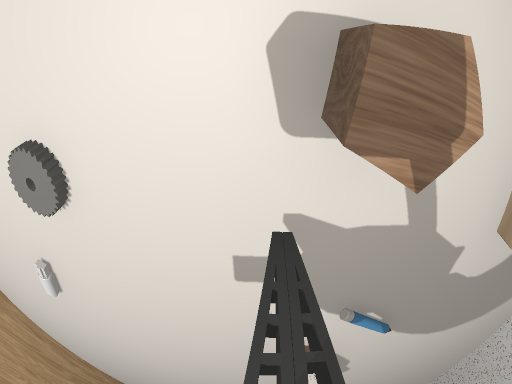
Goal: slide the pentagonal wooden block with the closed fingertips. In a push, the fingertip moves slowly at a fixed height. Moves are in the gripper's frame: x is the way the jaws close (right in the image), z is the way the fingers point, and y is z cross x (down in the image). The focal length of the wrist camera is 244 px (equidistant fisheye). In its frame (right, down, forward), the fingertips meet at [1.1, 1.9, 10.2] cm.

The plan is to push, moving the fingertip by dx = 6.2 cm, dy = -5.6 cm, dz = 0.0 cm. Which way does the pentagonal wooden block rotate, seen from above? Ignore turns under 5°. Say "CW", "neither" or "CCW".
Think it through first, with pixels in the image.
The push goes from [281, 236] to [447, 122].
In the image, it goes mostly right.
The center of mass is at [405, 98]. Projected to the push's height, it's at [409, 100].
The push's line passes below the center of mass.
Pushing right, below the center of mass, turns it counterclockwise.
Answer: CCW

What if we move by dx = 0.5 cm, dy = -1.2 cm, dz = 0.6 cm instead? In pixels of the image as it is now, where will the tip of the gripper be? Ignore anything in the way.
[295, 205]

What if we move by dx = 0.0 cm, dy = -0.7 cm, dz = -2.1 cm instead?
[286, 263]

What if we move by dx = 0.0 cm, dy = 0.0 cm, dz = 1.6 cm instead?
[279, 213]

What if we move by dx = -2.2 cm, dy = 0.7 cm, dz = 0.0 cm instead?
[231, 246]
